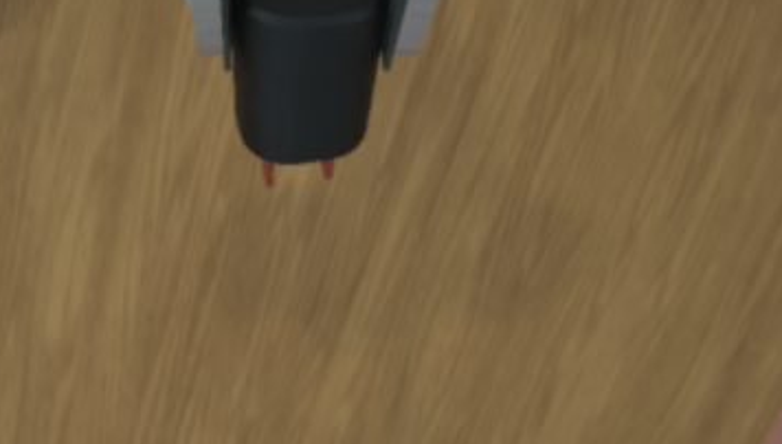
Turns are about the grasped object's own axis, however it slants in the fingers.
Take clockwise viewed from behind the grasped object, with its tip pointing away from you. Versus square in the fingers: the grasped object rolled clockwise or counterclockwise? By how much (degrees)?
9 deg counterclockwise

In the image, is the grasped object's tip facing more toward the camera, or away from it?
Away

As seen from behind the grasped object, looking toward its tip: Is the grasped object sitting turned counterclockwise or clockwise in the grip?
Counterclockwise

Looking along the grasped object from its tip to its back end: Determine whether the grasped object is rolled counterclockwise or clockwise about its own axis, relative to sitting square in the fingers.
Clockwise
